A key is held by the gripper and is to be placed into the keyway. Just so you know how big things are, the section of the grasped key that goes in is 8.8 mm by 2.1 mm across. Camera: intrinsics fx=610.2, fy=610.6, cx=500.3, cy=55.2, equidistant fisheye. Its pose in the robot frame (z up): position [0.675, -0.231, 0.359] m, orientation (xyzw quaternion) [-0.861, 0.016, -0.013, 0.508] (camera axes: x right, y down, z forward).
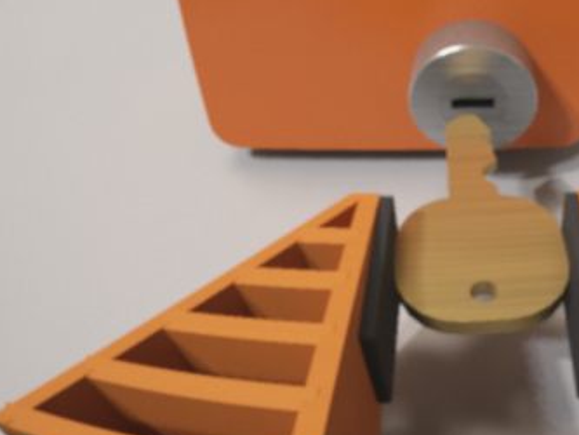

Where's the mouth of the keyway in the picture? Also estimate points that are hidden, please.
[473, 103]
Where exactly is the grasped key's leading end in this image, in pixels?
[468, 119]
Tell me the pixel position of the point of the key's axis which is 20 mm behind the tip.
[474, 187]
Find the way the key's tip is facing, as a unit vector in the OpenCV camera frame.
[-0.09, -0.49, 0.87]
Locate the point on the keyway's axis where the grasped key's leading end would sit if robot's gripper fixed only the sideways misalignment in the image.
[473, 123]
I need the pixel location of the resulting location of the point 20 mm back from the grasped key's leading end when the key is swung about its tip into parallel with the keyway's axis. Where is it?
[468, 186]
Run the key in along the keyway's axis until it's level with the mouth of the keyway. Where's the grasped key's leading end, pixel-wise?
[468, 99]
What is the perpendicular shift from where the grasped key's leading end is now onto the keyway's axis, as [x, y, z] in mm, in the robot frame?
[0.9, 0.0, -1.0]
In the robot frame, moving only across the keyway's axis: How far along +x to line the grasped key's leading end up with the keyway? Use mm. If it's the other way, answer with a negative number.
0.9
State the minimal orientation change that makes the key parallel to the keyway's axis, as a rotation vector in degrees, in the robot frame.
[0, 0, -3]
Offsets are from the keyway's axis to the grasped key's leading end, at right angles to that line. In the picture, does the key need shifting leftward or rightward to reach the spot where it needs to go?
It needs shifting rightward.
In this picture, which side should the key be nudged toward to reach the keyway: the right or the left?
It should be nudged toward the right.
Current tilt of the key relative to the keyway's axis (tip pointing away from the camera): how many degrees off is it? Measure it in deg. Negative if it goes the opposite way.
-0.2
